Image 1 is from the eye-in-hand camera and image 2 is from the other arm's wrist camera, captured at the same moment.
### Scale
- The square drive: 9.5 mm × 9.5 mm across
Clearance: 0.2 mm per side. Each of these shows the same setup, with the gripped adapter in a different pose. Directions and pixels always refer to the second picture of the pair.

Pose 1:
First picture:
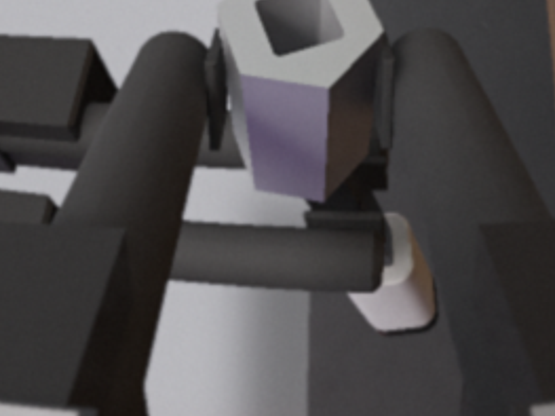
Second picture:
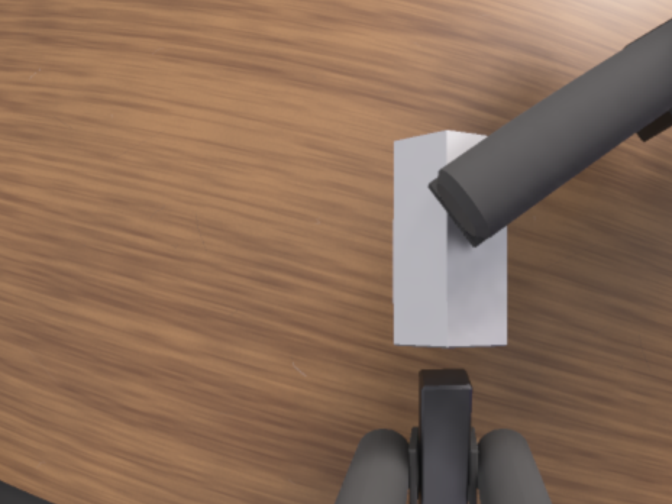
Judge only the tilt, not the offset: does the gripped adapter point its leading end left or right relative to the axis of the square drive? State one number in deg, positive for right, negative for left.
1.2
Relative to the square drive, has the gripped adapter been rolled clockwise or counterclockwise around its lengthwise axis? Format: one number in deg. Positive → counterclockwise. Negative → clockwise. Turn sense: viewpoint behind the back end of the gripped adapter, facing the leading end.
18.9
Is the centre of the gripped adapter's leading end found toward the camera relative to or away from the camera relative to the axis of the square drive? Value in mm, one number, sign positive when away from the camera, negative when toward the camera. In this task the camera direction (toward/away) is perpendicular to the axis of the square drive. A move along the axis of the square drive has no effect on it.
-1

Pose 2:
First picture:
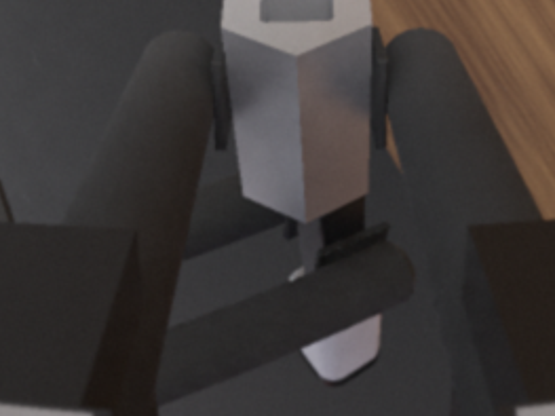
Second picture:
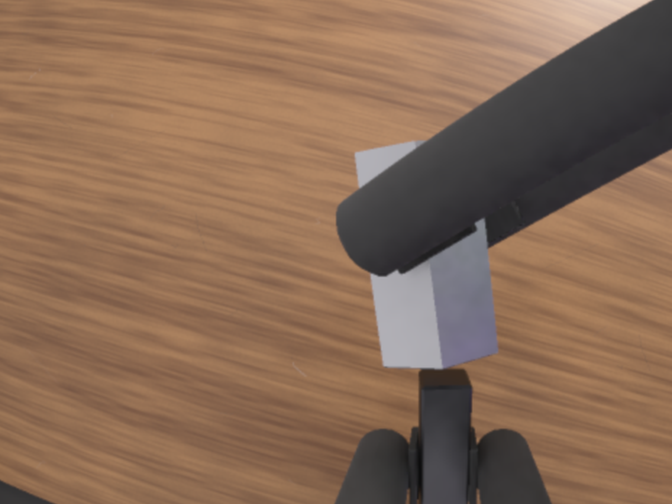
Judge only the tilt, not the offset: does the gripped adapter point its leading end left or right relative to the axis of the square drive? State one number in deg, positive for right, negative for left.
7.6
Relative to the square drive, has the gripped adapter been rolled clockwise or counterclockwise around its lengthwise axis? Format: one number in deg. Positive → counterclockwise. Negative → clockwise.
-32.9
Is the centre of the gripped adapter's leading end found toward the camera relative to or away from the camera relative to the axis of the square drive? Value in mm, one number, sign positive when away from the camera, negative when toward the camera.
-3

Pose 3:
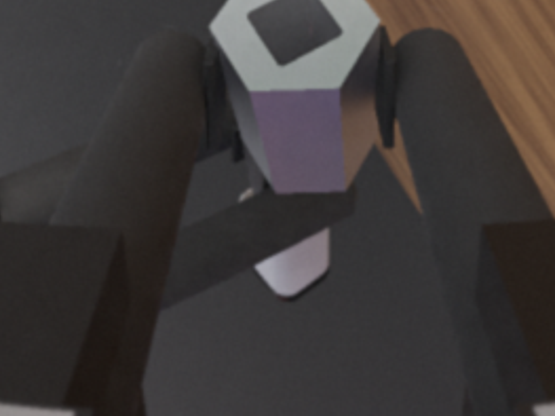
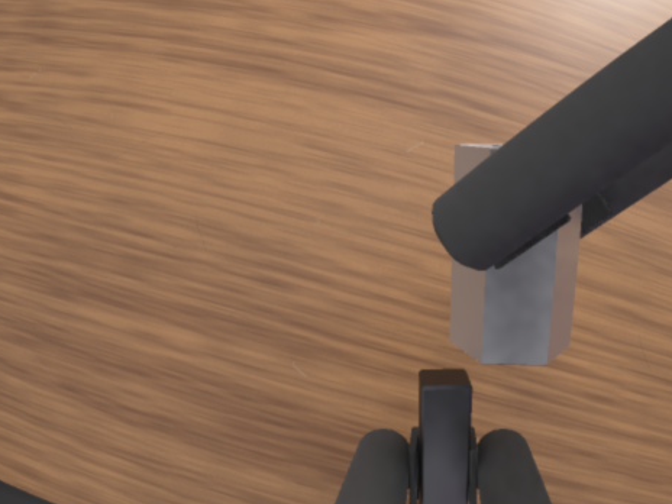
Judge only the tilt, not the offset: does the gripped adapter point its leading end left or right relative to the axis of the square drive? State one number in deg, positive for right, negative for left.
-0.6
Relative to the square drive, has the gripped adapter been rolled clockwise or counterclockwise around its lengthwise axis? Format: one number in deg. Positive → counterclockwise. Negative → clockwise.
-7.8
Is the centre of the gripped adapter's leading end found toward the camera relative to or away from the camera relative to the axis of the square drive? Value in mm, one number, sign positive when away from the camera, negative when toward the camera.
2
